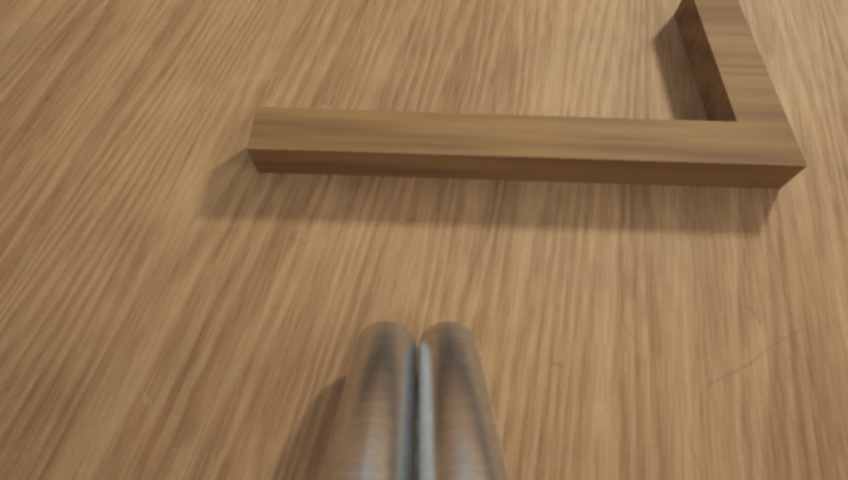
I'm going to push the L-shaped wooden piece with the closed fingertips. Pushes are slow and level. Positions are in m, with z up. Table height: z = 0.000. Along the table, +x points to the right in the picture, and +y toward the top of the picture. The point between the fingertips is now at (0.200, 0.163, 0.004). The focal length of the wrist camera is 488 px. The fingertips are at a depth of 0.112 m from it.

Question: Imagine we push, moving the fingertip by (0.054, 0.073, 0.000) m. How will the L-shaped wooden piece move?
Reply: It slides along with almost no turn.

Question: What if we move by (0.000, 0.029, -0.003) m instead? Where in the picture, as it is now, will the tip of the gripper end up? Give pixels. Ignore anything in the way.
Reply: (417, 240)

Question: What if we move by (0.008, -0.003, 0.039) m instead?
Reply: (467, 296)

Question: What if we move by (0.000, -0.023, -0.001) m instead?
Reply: (416, 454)
